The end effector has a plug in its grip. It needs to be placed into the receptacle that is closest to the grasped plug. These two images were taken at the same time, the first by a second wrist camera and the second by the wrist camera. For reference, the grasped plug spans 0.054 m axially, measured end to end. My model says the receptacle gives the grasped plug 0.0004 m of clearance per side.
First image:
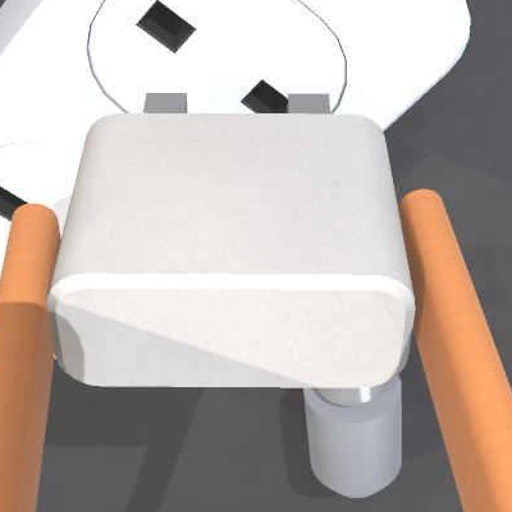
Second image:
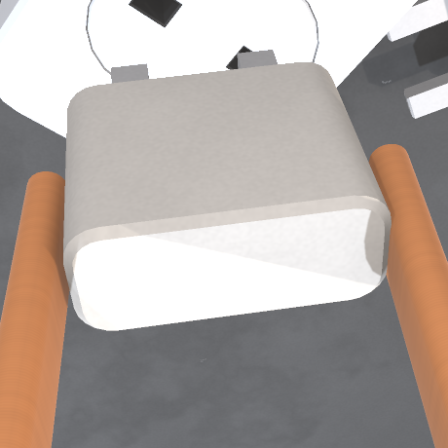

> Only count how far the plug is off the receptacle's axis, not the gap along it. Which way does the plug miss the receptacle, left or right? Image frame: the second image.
left
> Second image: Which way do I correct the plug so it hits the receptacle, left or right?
right
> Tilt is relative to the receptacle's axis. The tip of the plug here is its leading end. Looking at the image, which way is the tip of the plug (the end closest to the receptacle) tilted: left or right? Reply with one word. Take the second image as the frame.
left
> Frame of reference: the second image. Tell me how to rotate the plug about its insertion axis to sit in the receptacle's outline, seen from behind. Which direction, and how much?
Clockwise, 41 degrees
